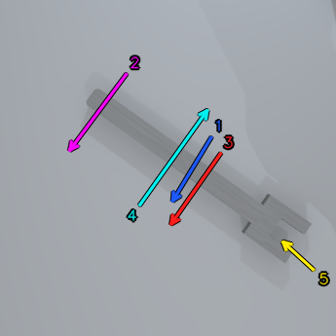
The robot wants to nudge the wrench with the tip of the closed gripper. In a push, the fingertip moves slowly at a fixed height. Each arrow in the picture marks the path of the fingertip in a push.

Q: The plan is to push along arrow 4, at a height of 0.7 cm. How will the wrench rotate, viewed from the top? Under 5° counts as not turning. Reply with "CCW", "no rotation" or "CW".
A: CW
